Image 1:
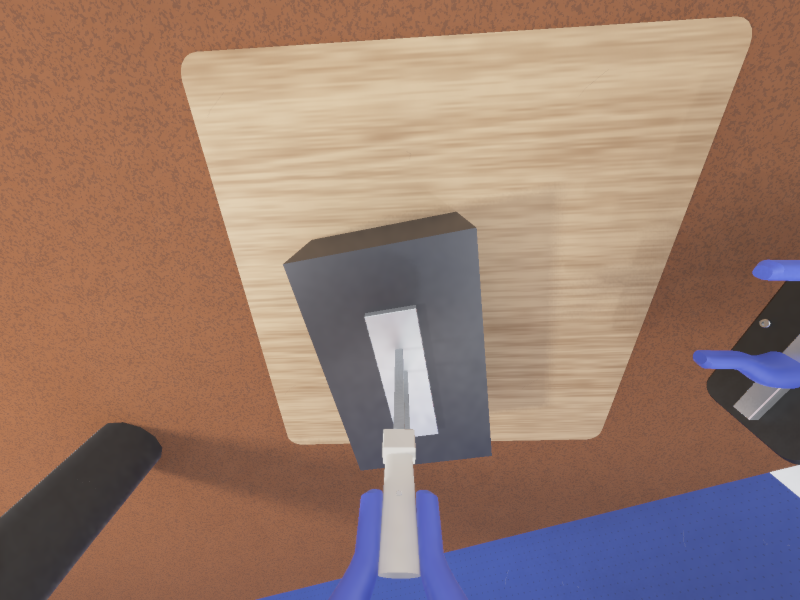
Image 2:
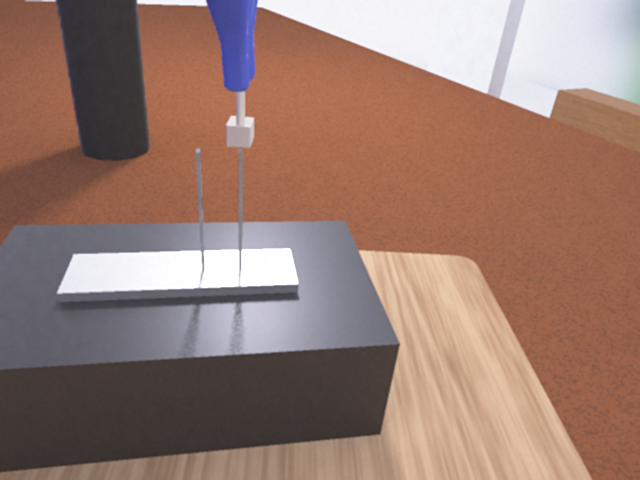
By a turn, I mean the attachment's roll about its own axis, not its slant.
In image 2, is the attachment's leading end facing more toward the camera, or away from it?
Away
